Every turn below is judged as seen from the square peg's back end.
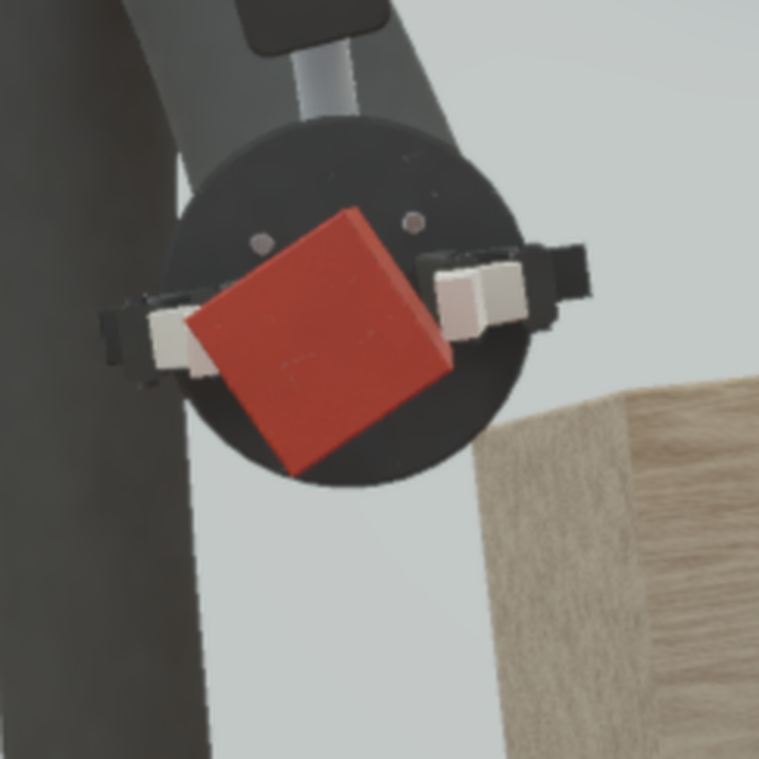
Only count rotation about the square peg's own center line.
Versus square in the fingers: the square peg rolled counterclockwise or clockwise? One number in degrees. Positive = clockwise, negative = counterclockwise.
26
